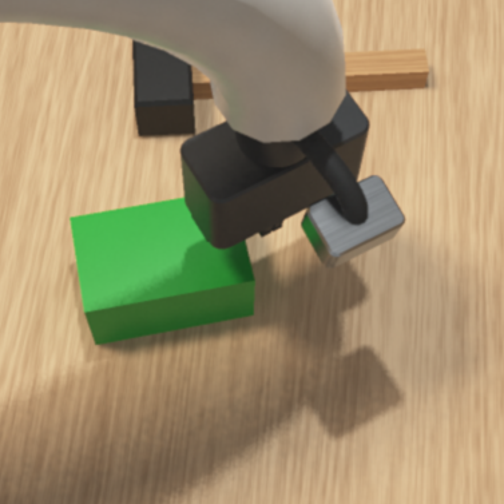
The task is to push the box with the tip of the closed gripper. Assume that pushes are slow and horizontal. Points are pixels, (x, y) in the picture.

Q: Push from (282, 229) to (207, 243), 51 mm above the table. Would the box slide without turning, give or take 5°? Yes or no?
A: Yes
